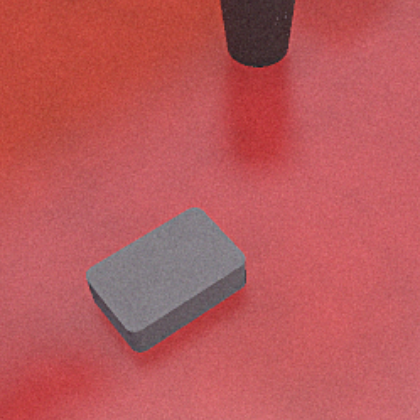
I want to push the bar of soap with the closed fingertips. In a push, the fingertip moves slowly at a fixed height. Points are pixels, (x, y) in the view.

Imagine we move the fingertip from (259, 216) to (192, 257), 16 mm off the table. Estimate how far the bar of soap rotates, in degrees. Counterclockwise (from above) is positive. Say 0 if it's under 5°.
0
